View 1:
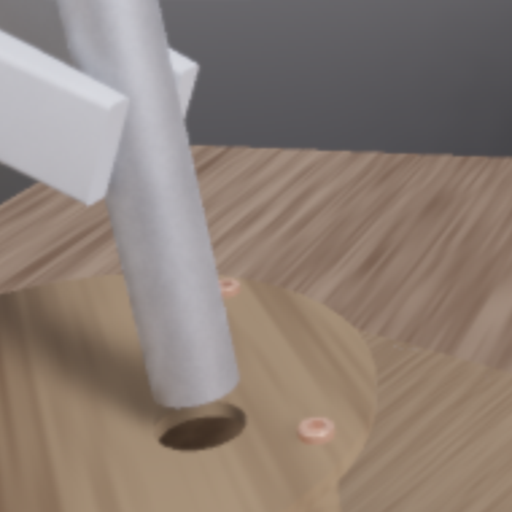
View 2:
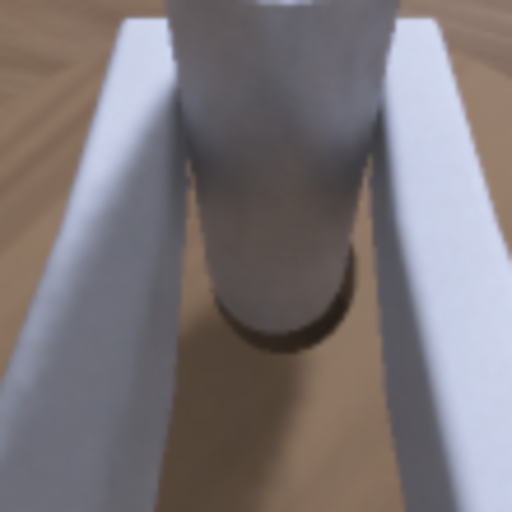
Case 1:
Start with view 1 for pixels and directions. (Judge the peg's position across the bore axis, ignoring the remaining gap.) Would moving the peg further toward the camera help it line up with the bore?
Yes
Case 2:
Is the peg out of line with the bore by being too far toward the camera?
No
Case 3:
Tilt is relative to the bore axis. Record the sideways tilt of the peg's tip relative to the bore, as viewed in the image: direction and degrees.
Right, 4°
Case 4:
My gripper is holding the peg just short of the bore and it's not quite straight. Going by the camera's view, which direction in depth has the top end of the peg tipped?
Away from the camera
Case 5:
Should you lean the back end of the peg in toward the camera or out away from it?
toward
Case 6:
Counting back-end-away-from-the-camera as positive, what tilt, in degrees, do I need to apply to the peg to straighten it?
-3 degrees
